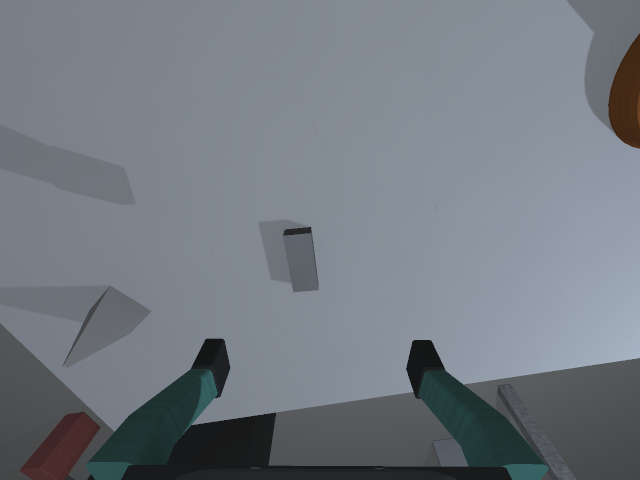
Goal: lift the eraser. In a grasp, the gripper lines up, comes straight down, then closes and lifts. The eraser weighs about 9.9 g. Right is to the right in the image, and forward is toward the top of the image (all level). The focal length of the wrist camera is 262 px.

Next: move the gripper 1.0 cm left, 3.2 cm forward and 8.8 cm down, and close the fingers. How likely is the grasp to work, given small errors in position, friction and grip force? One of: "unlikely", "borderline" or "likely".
borderline

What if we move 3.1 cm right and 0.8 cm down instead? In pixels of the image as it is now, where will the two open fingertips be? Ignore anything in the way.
(291, 340) and (462, 341)

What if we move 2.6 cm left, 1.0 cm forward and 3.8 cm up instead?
(113, 425) and (371, 426)

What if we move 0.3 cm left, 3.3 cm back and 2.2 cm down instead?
(241, 360) and (384, 361)

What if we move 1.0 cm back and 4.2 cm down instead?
(250, 309) and (386, 310)
